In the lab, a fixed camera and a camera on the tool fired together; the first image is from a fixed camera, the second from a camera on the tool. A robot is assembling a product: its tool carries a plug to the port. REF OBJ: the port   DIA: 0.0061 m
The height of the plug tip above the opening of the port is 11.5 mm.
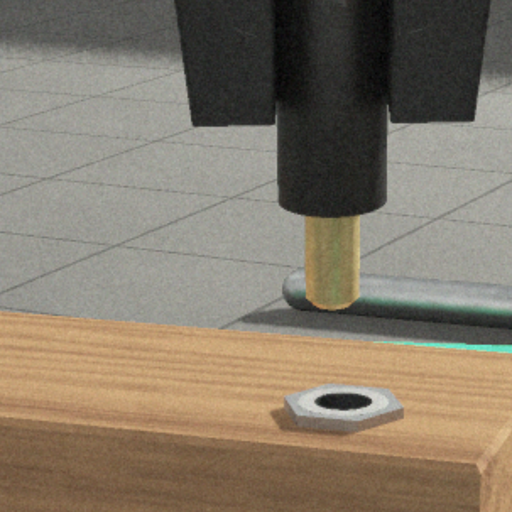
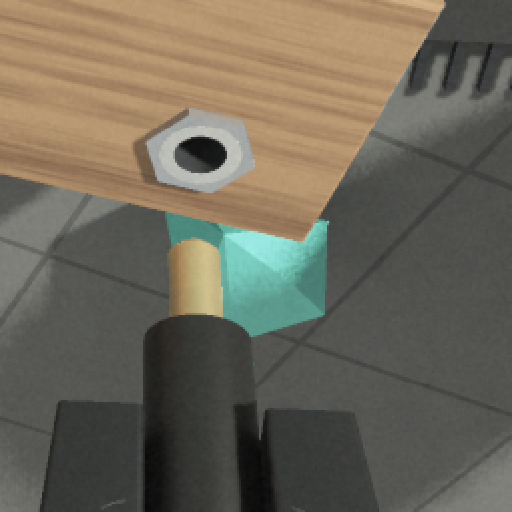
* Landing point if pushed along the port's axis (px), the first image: (332, 409)
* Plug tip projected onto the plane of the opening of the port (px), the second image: (189, 170)
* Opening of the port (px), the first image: (343, 401)
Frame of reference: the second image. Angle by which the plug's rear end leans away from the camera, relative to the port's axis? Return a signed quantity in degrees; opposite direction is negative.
6
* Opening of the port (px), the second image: (200, 155)
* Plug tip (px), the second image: (193, 248)
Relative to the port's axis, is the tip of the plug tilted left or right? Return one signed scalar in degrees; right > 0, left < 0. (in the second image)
1
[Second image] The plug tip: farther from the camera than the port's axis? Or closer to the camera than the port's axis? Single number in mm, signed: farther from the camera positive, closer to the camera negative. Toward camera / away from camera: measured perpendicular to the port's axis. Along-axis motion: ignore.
2.5
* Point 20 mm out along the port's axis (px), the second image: (209, 299)
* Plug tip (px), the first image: (332, 302)
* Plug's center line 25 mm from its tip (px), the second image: (203, 483)
